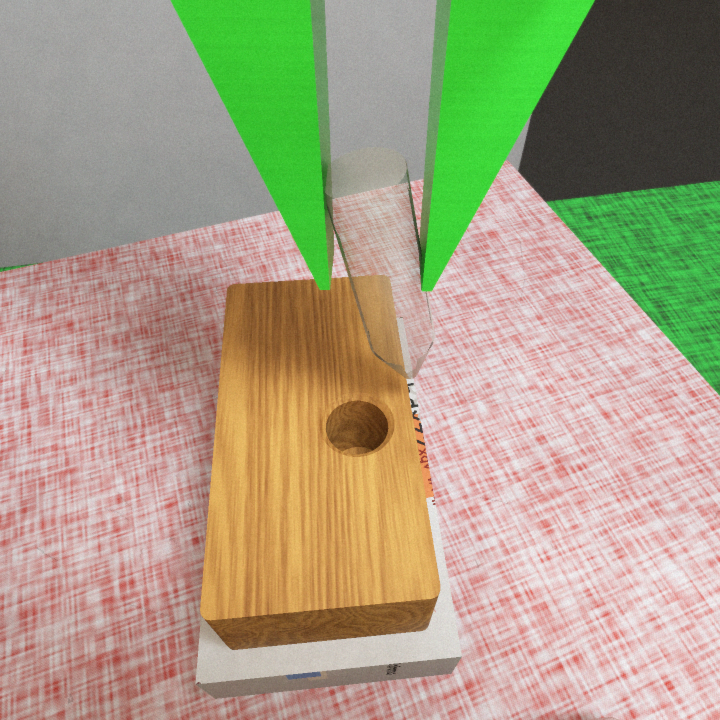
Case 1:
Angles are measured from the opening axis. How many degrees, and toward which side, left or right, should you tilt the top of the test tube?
11 degrees, right

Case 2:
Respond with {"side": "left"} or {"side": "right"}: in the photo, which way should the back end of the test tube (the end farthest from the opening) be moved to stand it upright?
{"side": "right"}

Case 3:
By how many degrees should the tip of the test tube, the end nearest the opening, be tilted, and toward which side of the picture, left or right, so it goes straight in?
11° to the left

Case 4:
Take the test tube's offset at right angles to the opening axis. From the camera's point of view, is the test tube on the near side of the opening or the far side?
The far side.

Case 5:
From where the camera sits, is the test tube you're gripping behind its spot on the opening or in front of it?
Behind

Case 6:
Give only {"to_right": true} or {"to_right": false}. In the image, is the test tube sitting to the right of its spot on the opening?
{"to_right": true}

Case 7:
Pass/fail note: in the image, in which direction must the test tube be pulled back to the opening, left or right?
Left

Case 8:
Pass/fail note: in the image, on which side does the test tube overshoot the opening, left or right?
Right
